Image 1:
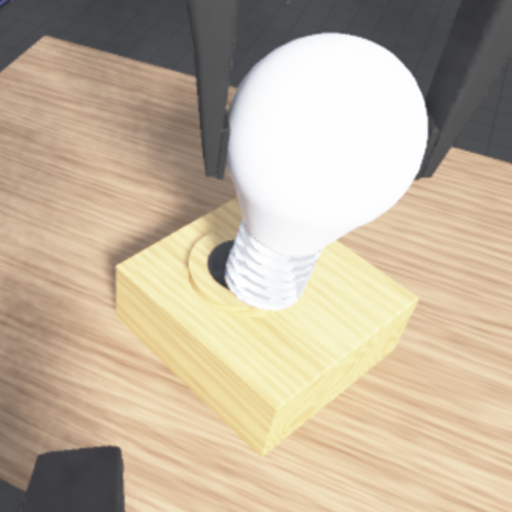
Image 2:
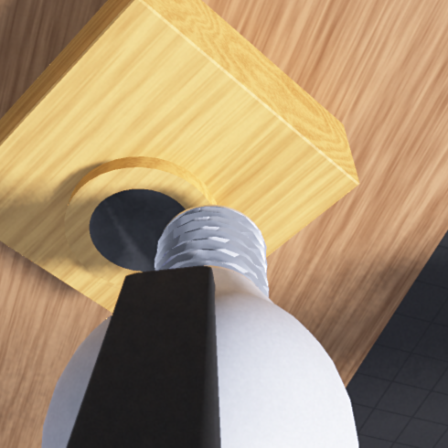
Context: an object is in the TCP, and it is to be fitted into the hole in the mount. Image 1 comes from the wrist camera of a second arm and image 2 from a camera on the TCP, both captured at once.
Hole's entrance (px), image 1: (244, 265)
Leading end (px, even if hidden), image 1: (262, 282)
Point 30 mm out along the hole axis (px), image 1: (257, 200)
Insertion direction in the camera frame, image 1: [-0.01, 0.67, 0.74]
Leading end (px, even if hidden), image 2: (212, 248)
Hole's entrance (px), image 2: (141, 231)
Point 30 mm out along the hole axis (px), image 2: (127, 319)
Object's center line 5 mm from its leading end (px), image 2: (211, 260)
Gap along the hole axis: 11.7 mm
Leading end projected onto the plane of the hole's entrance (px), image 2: (213, 217)
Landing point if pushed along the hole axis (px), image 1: (256, 305)
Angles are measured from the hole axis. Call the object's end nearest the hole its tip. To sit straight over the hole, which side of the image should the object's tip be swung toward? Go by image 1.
Right
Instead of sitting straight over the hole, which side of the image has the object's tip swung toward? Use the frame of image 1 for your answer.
Left
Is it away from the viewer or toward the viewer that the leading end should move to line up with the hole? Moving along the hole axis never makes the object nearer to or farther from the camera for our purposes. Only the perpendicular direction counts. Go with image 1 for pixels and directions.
Away
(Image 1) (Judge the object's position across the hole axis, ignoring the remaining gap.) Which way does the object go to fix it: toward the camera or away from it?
Away from the camera, 17.4 mm.
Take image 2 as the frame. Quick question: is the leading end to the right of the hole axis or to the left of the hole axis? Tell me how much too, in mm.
17.6 mm right
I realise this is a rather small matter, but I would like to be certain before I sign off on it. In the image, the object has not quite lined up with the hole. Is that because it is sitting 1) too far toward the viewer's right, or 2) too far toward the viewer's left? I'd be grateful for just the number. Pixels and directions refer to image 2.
1
